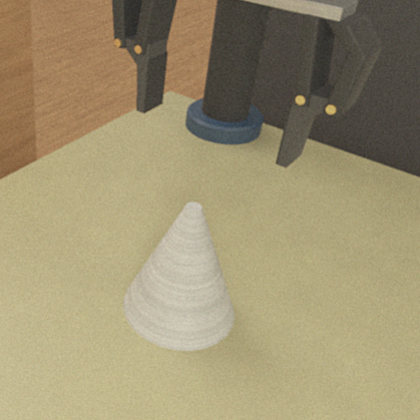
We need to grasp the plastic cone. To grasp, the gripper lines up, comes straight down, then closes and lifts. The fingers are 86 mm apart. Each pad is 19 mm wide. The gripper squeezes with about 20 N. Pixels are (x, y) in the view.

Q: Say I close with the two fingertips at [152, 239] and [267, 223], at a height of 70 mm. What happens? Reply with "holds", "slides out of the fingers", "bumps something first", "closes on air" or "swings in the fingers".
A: holds
